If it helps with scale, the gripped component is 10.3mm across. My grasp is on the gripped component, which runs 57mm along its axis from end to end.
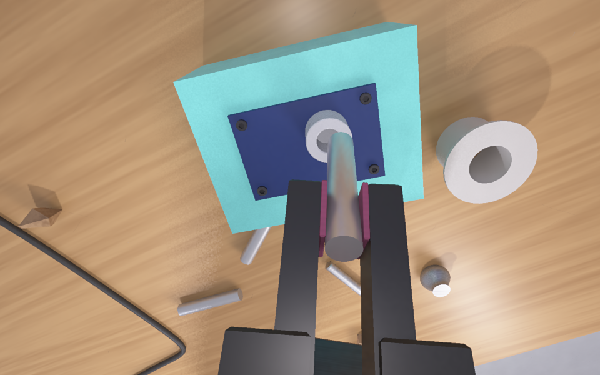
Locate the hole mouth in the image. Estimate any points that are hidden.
(329, 141)
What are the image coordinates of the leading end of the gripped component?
(340, 143)
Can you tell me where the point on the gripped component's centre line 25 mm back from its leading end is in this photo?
(341, 179)
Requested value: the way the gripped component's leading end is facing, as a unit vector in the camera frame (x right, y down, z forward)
[0.08, -0.61, 0.79]
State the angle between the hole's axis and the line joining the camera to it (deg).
21°
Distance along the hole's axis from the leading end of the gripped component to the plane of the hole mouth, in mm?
12.4 mm
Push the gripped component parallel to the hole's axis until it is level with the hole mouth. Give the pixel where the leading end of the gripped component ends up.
(337, 133)
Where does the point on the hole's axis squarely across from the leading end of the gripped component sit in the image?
(331, 151)
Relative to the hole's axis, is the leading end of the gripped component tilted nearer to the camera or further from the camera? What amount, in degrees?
Nearer, 7°
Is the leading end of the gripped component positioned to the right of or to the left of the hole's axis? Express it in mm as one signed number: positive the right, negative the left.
4.4
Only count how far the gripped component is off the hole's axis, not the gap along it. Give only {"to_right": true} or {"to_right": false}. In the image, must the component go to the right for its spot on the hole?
{"to_right": false}
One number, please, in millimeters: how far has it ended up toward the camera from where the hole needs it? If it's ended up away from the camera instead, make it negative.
+2.5 mm
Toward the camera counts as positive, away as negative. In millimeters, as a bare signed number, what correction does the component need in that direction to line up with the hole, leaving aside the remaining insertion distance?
-2.5
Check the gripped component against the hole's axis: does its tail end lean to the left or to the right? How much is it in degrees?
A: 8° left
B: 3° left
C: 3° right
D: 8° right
A
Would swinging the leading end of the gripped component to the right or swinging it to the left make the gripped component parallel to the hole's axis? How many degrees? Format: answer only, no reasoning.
Left, 8°
